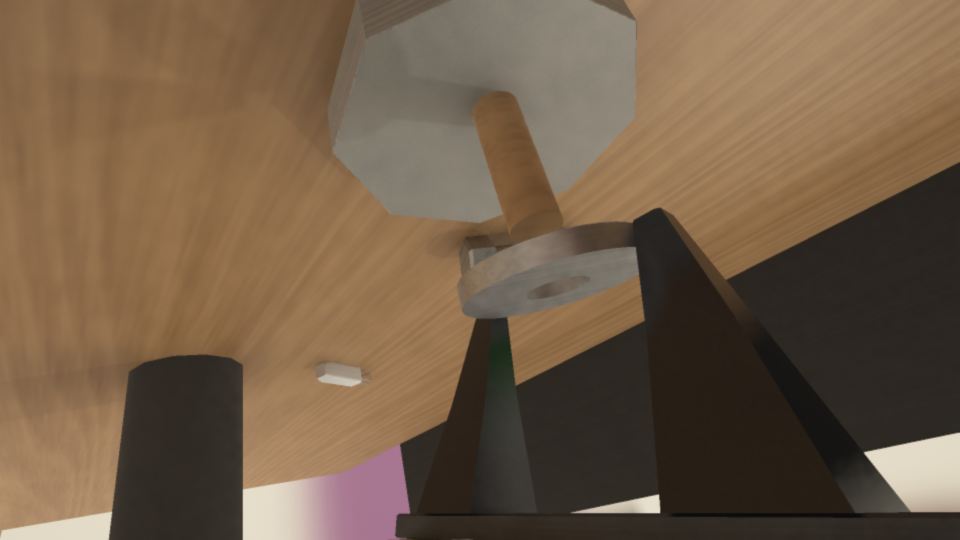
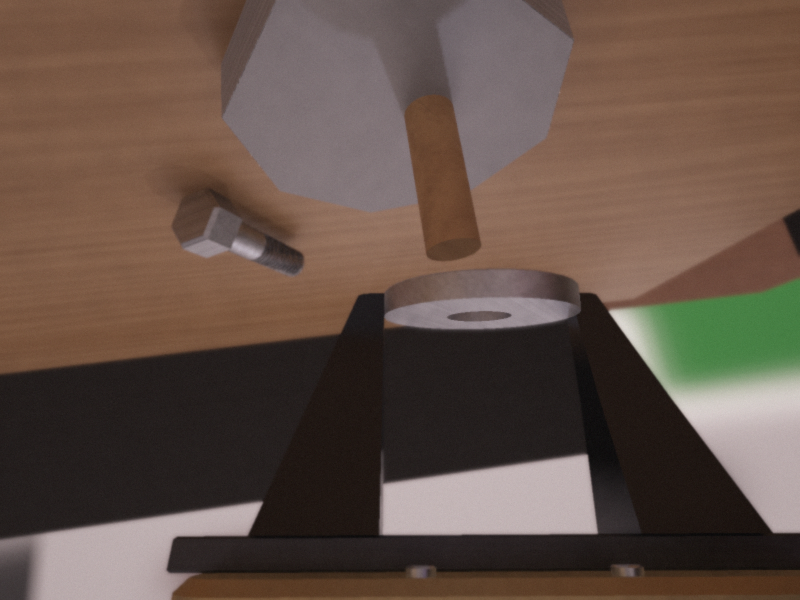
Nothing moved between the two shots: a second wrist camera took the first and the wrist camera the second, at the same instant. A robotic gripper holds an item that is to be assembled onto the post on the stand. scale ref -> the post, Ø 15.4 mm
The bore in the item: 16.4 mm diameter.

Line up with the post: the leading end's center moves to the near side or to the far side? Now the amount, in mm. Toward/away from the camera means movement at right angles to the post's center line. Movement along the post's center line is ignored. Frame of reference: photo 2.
far side, 3 mm
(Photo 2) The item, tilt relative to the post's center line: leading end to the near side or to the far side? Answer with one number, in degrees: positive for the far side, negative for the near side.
-4.1
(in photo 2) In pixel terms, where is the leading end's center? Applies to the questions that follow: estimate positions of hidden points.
(477, 293)
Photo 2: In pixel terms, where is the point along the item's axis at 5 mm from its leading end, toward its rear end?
(478, 312)
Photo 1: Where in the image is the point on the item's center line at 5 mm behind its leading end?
(556, 284)
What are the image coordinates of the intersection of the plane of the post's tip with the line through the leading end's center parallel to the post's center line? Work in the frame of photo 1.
(533, 218)
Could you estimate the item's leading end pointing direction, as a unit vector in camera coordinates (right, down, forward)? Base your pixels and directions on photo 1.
[-0.24, -0.92, 0.30]
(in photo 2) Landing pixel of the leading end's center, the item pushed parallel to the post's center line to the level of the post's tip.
(468, 242)
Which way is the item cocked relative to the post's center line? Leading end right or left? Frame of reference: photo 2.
right
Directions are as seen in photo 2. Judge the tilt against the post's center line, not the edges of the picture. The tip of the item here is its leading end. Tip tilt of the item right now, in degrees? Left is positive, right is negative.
-8.2°
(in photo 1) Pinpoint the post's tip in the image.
(536, 228)
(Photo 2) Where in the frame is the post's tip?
(453, 250)
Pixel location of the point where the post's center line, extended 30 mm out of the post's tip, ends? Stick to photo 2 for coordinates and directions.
(473, 357)
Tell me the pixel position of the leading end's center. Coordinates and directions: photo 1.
(550, 265)
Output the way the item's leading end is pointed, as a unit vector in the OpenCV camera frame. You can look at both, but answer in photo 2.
[0.00, -0.98, 0.20]
